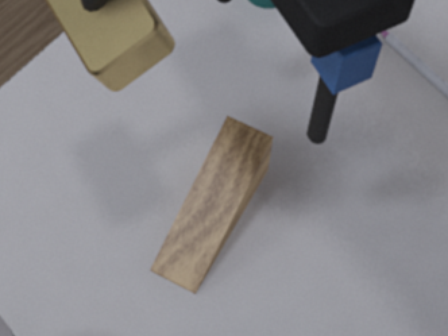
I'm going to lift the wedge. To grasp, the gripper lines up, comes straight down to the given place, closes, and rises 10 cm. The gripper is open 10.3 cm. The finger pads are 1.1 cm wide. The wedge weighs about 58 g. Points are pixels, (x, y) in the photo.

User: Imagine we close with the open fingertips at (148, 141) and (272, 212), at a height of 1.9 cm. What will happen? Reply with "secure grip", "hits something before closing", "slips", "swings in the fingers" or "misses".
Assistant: secure grip
